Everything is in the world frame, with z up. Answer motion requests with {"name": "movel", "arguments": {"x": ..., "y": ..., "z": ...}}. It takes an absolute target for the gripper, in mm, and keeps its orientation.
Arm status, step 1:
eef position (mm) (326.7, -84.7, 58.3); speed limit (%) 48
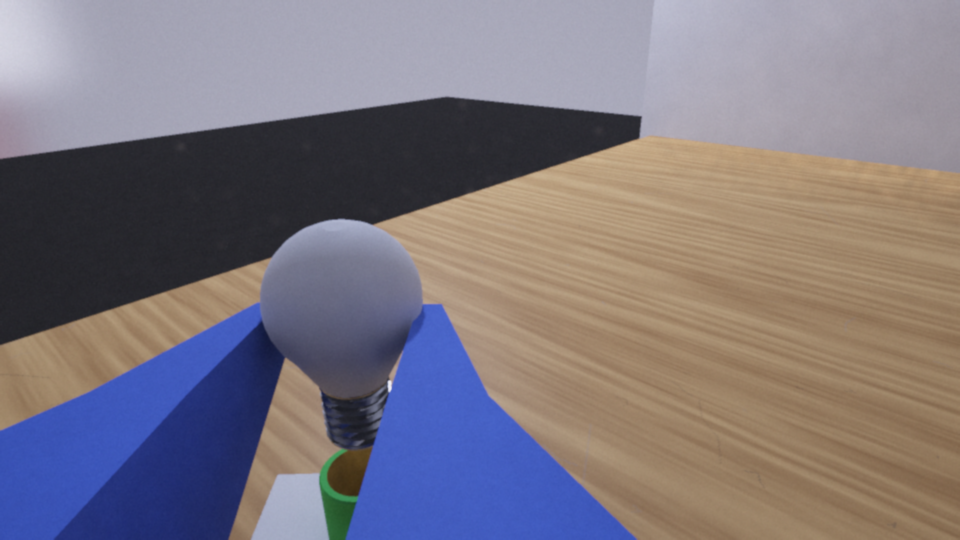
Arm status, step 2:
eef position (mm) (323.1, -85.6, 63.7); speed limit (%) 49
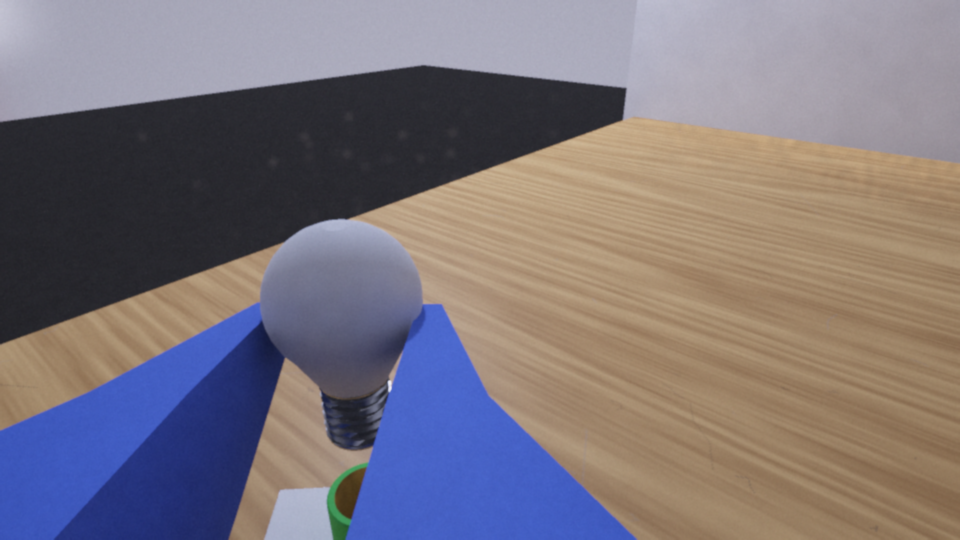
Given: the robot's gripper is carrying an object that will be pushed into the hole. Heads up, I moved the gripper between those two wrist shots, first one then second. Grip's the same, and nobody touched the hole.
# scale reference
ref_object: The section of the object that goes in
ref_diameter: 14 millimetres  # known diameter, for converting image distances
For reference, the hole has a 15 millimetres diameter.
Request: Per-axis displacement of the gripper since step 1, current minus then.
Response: (-3.6, -0.9, 5.4)
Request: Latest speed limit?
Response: 49%
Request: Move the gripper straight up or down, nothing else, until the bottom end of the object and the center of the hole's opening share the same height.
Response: {"name": "movel", "arguments": {"x": 323.1, "y": -85.6, "z": 44.7}}
